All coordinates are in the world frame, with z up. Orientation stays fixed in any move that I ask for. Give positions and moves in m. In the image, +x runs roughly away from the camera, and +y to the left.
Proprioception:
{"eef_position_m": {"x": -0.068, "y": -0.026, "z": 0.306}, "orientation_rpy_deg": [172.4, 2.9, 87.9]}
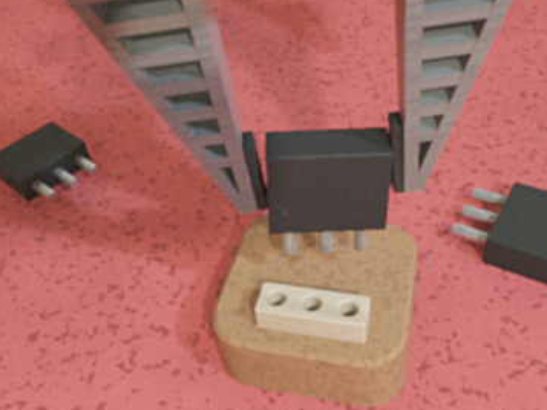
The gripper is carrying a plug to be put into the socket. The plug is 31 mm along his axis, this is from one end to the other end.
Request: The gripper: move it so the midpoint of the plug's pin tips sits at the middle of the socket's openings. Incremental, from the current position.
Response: {"x": -0.012, "y": 0.005, "z": -0.004}
